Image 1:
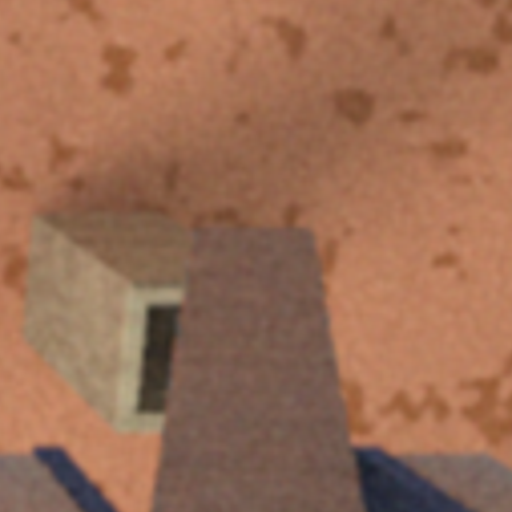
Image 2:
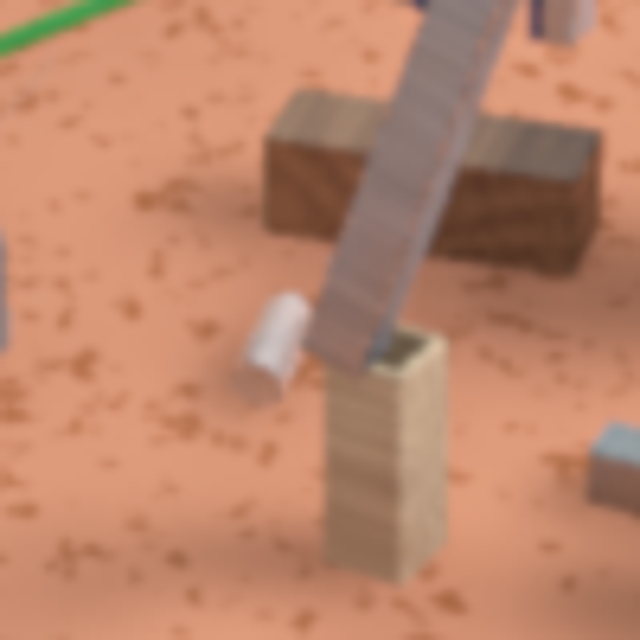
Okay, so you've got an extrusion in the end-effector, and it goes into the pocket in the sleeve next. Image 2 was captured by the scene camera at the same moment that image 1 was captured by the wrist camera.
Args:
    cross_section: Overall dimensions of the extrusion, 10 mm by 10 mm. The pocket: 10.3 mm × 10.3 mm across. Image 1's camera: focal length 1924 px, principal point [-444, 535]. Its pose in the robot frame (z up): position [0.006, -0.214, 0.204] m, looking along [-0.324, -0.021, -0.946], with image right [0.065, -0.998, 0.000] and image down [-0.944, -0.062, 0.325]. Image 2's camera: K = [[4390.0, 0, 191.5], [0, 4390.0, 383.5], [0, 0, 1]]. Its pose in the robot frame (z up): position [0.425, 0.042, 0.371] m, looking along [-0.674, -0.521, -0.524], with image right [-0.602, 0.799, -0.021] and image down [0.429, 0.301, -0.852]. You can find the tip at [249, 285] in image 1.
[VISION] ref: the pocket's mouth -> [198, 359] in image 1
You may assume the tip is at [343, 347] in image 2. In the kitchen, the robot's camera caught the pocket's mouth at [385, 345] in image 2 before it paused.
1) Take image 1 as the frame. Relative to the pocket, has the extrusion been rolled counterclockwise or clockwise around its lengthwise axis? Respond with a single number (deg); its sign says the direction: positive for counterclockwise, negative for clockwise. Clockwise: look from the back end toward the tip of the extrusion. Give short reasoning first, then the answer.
Across its tip, its midline runs from [189, 284] to [311, 286]
Matched to the pocket, that would run from [189, 281] to [311, 289]
So it's rolled about 3° counterclockwise
Final answer: 3
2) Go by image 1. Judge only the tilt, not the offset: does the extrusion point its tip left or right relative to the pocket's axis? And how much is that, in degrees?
19° right
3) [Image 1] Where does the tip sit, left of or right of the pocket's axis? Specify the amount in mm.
2.9 mm right
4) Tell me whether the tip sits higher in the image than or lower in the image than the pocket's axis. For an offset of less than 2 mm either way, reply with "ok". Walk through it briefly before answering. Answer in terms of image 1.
Tip at [249, 285], pocket at [198, 359]
Gap along the axis ≈ 2.5 mm
Pushed straight in, it lands at [240, 279]
Its miss has a component of 80.1 px up in the image
Scale that way ≈ 11.23 px/mm
Offset = 80.1 / 11.23 = 7.1 mm
Final answer: higher
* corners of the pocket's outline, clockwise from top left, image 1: [146, 301], [263, 301], [249, 415], [135, 415]
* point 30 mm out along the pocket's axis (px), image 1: [325, 456]
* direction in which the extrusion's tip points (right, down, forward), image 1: [0.32, -0.31, 0.89]
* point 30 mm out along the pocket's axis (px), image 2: [386, 167]
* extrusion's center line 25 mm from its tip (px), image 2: [391, 220]
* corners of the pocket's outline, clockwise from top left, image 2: [337, 351], [373, 321], [433, 339], [397, 370]
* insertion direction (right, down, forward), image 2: [0.02, 0.85, 0.52]
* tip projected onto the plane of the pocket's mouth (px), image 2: [343, 361]
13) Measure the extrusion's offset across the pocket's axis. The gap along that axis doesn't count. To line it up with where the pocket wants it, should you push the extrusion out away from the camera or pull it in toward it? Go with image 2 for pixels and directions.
Push out
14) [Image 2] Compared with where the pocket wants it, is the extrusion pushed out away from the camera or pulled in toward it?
Pulled in
